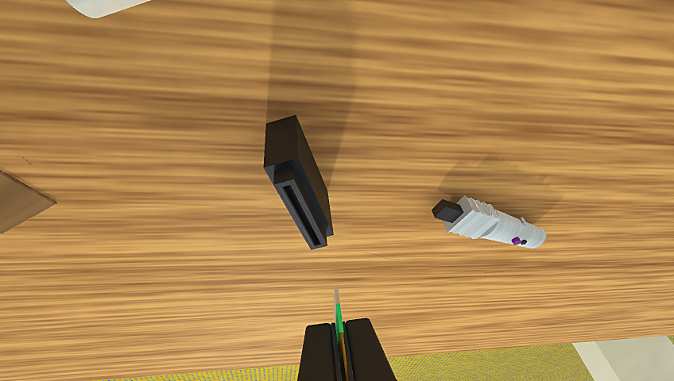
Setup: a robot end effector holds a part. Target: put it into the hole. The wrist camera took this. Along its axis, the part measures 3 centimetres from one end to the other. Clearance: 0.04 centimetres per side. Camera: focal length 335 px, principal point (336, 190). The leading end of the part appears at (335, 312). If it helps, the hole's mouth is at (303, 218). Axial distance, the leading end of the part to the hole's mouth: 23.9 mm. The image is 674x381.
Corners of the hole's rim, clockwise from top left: (283, 187), (289, 185), (320, 244), (314, 245)
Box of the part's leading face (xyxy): [333, 286, 337, 333]
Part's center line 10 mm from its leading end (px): (340, 355)
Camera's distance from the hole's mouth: 9.3 cm
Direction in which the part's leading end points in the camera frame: [-0.11, -0.71, 0.70]
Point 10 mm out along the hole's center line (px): (305, 248)
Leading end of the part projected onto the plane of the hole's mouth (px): (326, 234)
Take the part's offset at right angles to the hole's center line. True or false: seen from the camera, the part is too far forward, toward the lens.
False
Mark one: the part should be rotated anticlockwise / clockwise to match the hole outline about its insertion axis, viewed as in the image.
anticlockwise
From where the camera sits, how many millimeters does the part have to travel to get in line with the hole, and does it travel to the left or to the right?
6.0 mm, to the left
